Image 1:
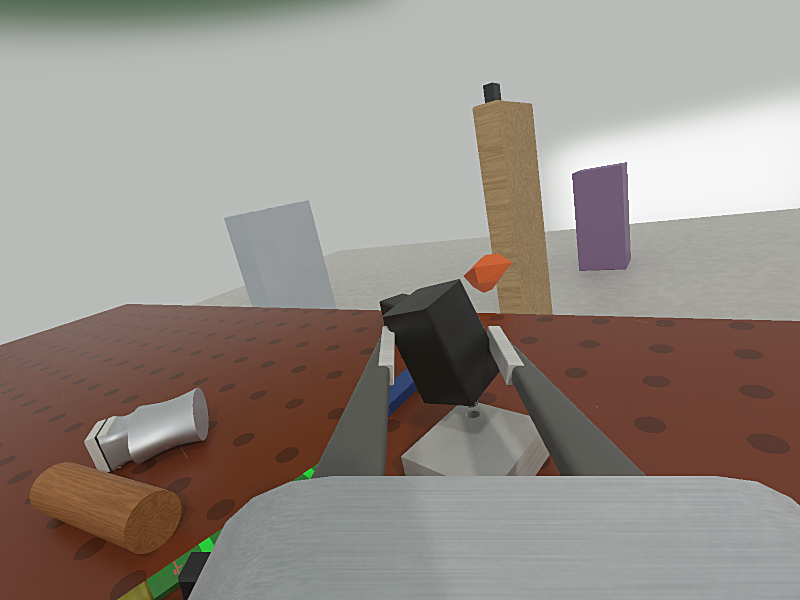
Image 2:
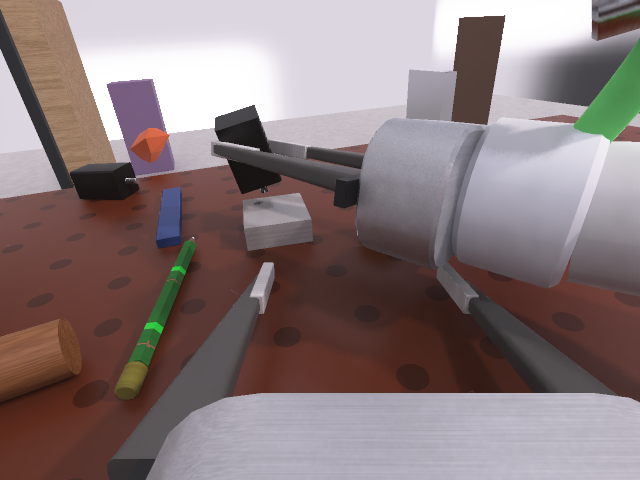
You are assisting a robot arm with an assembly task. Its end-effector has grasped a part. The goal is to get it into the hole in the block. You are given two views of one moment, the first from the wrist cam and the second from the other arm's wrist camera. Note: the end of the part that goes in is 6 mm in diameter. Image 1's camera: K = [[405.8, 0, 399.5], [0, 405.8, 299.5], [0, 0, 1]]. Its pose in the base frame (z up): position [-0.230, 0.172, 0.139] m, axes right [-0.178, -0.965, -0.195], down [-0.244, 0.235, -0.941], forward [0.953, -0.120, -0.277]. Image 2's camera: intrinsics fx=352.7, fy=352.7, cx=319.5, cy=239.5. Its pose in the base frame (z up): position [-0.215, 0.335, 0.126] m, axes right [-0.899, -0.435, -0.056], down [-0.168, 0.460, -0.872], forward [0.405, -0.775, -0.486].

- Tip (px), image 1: x=472, y=404
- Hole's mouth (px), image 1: x=473, y=413
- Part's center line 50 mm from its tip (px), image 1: x=429, y=315
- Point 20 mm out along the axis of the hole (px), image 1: x=467, y=379
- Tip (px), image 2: x=265, y=191
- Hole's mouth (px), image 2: x=258, y=202
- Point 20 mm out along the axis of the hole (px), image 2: x=254, y=178
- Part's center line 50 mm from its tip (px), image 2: x=240, y=130
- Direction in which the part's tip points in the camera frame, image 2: [0.23, 0.75, 0.62]
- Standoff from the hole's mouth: 12 mm
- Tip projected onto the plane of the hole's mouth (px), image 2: x=266, y=205
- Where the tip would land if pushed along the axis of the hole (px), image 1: x=476, y=424

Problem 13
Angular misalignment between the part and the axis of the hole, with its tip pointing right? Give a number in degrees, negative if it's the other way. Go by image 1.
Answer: +15

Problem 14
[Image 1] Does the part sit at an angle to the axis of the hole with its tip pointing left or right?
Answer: Right

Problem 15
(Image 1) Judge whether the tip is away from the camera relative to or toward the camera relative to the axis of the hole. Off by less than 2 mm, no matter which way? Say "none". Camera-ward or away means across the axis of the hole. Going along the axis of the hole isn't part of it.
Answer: Toward

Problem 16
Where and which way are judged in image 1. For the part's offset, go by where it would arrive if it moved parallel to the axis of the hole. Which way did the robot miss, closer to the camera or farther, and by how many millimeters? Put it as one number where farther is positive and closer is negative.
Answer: -10 mm

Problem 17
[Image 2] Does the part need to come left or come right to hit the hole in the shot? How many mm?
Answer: Left, 7 mm
